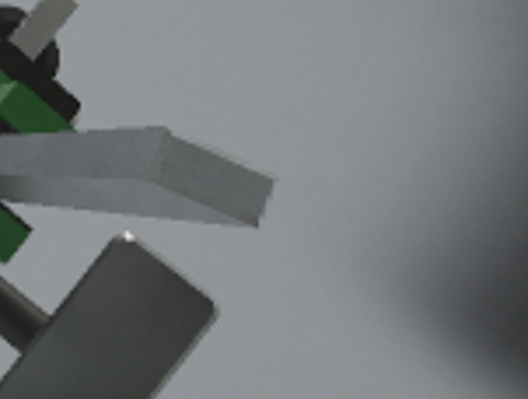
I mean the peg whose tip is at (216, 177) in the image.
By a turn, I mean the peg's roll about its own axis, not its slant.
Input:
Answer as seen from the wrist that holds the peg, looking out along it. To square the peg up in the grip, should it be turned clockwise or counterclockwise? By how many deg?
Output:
18° counterclockwise

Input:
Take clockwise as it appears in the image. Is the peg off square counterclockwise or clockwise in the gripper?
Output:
Counterclockwise

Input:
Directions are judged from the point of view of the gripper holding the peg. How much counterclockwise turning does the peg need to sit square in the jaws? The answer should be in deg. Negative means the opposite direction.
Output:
18
